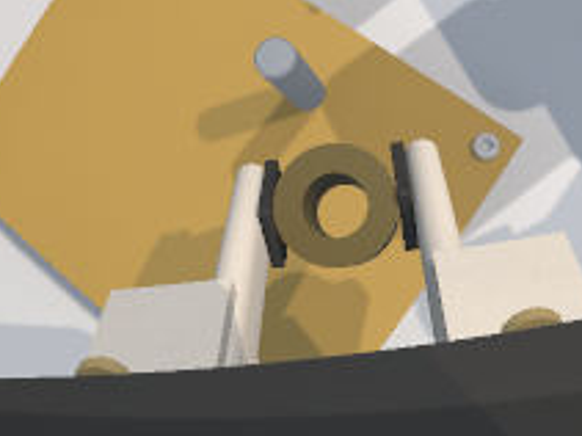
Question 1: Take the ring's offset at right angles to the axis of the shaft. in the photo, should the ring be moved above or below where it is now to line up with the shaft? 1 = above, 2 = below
1
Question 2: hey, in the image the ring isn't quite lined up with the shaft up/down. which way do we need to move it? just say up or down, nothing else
up
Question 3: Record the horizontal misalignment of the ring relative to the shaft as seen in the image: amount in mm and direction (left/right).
12.6 mm right
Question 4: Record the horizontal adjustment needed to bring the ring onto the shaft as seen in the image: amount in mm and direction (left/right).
12.6 mm left
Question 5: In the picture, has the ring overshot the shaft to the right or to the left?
It has overshot to the right.
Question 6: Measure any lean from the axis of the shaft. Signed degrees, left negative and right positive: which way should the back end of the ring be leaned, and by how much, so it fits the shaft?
-4°
